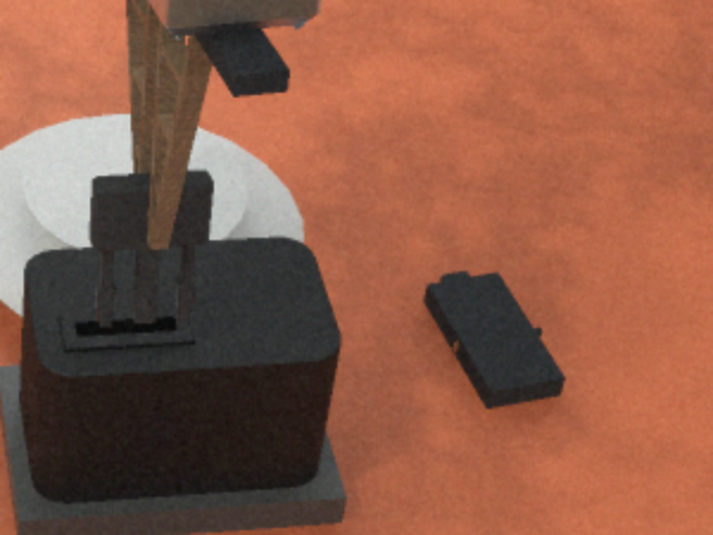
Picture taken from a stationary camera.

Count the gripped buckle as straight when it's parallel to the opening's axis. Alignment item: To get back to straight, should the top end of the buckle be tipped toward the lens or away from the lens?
The top end should be tipped 8° toward the lens.

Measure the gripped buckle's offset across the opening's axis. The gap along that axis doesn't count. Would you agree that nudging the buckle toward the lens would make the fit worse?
Yes

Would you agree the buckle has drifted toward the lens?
Yes

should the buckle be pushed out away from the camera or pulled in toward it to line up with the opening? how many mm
pushed out away from the camera, 6 mm

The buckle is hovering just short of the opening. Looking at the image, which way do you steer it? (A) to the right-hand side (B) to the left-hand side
B

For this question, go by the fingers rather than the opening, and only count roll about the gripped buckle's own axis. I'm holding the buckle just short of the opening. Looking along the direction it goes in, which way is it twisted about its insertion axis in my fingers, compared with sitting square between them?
Clockwise
